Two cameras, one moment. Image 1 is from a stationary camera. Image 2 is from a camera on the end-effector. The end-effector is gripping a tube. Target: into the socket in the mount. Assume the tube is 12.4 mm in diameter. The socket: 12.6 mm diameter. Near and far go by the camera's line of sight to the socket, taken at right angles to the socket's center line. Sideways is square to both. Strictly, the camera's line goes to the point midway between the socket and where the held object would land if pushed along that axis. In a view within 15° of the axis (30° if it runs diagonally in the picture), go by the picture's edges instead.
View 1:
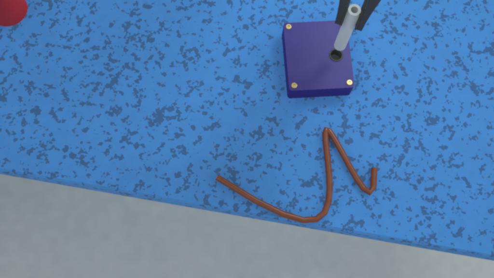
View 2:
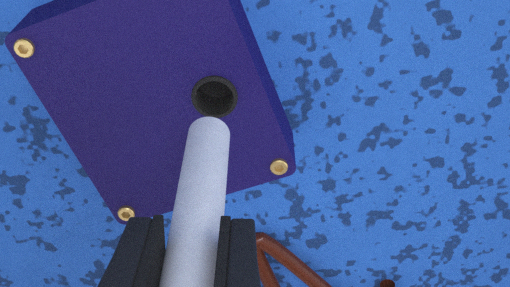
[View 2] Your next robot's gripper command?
It's lined up and straight, so slide it straight in.
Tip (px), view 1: [339, 45]
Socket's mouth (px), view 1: [336, 54]
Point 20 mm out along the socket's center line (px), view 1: [339, 46]
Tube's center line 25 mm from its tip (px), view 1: [344, 34]
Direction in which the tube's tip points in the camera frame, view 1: [-0.02, 0.28, 0.96]
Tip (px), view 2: [209, 134]
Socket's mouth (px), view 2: [214, 98]
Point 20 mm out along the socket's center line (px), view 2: [210, 129]
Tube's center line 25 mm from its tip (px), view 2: [202, 185]
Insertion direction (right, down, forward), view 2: [0.01, -0.53, 0.85]
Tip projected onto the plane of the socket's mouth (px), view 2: [214, 98]
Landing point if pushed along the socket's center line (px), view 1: [336, 54]
